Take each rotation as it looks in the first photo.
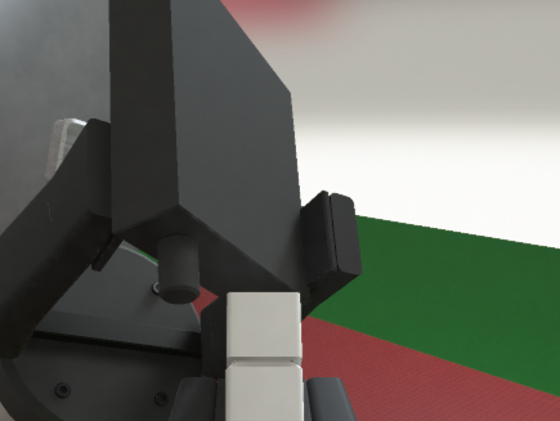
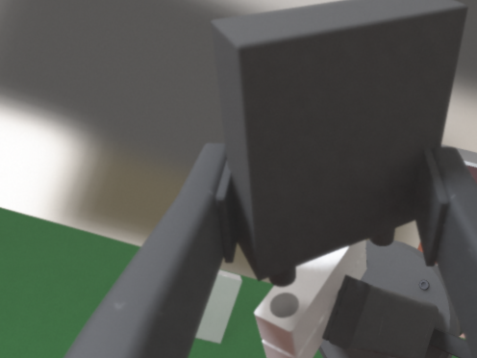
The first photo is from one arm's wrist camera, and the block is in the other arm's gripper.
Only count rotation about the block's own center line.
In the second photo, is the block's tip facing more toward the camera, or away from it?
Away
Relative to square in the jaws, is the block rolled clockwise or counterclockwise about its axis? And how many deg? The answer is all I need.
Clockwise, 29°
